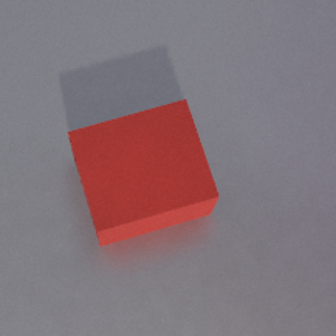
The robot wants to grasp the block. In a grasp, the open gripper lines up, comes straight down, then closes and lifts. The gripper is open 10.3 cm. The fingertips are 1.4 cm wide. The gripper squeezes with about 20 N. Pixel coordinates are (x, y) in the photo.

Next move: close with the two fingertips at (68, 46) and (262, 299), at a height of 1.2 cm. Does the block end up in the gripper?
Yes
